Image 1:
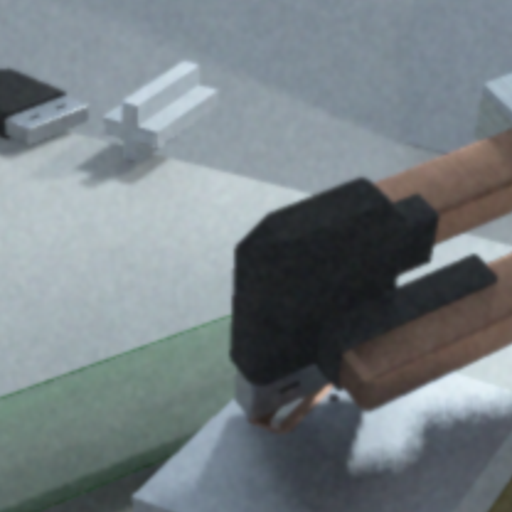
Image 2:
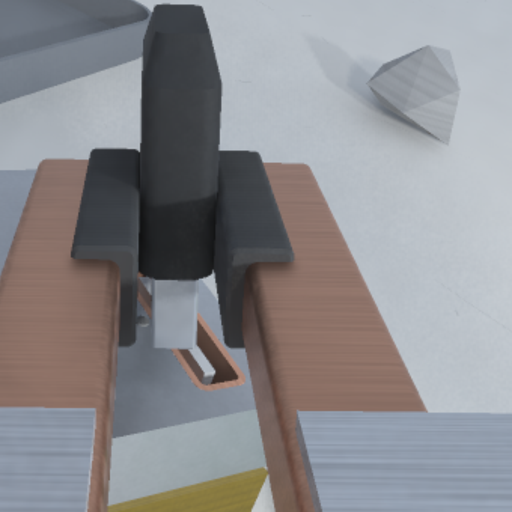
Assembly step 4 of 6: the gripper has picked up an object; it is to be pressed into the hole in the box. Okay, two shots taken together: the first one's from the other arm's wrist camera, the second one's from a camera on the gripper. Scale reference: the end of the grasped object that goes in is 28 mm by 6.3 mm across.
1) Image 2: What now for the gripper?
Swing the object's top 15.1° to the right and 5.0° toward the viewer, pivoting on its lower end. Turn it 28.2° anticlockwise, as seen from its top. Shift the object 1.6 mm to the right. Then push it straight in.
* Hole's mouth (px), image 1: [304, 388]
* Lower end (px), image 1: [306, 381]
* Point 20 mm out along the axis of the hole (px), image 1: [309, 296]
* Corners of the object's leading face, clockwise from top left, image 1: [232, 398], [359, 341], [378, 363], [251, 422]
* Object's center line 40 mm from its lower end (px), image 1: [323, 225]
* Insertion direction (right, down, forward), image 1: [-0.10, 0.82, 0.56]
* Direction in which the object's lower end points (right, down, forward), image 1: [-0.13, 0.63, 0.76]
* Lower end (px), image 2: [171, 299]
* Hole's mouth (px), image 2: [176, 317]
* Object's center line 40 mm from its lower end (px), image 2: [179, 45]
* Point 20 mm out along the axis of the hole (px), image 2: [213, 211]
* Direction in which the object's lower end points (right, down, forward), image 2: [-0.03, 0.95, 0.32]
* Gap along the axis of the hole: 2.7 mm
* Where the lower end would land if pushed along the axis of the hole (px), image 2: [167, 313]
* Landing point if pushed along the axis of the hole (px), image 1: [306, 392]
